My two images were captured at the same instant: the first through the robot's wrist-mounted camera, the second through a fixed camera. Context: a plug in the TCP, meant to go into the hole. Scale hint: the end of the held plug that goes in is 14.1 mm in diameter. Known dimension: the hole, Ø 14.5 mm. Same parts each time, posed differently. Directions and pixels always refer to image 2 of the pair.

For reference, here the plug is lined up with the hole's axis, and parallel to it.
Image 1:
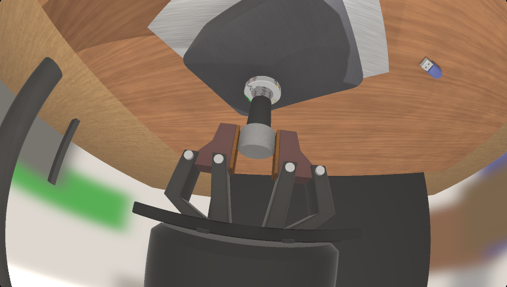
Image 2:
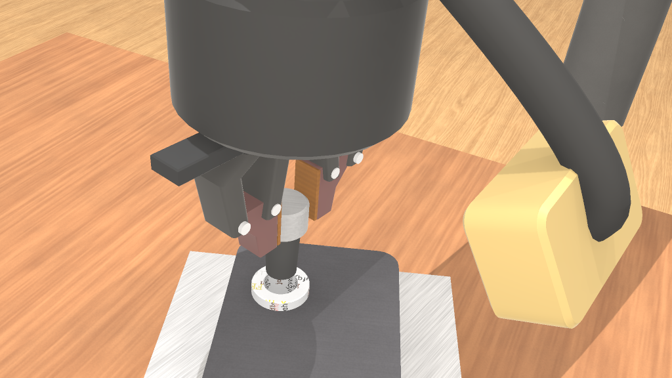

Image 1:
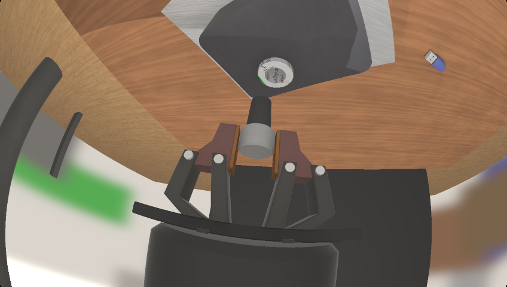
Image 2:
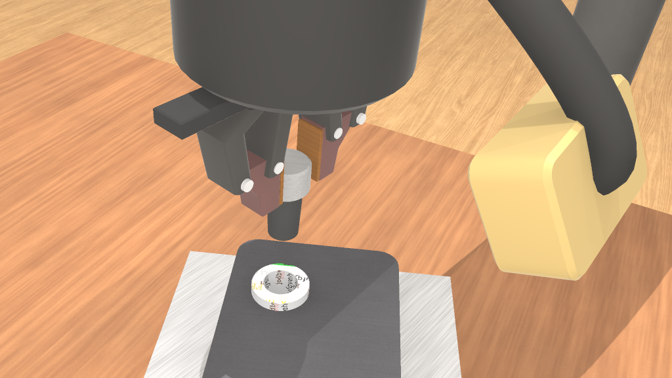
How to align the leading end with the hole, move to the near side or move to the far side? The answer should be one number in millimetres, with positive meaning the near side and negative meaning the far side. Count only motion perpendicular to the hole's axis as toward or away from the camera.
+9.2

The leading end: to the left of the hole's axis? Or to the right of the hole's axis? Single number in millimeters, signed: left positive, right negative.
-0.1
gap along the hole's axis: 20.3 mm

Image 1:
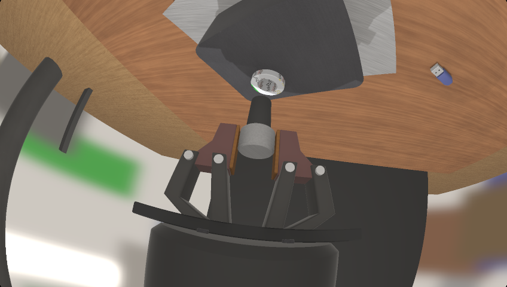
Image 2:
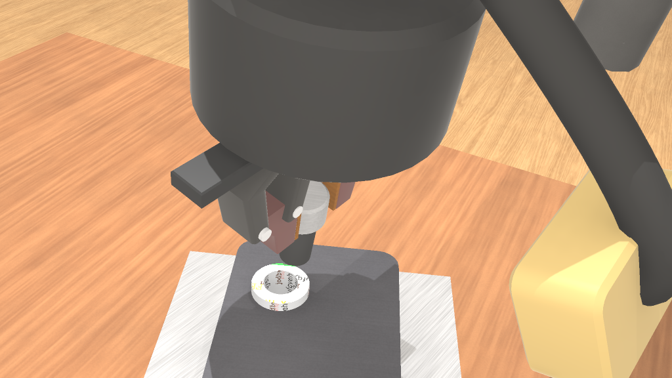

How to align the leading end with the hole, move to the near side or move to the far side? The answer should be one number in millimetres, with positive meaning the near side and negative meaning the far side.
-3.3

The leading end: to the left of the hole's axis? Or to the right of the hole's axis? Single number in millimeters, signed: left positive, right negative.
-5.3
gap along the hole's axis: 18.8 mm

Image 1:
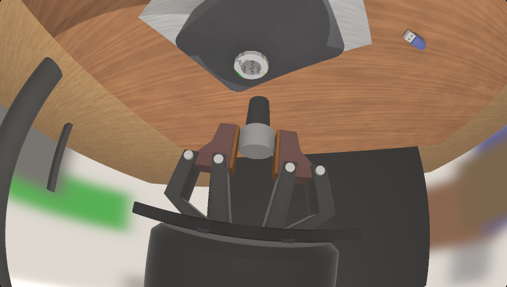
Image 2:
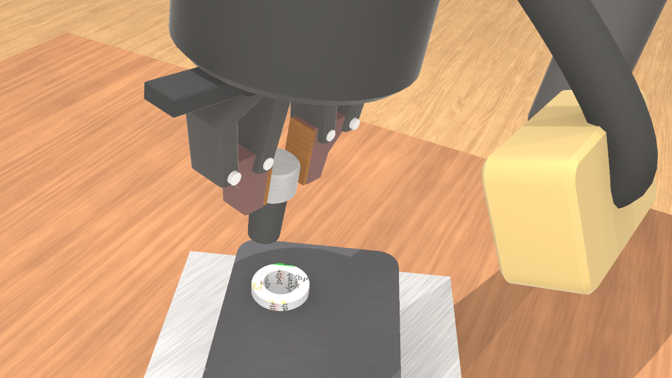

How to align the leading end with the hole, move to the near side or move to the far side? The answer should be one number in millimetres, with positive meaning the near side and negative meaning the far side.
-1.8

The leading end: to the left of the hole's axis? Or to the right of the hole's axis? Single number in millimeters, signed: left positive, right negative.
+7.4
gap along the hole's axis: 27.6 mm
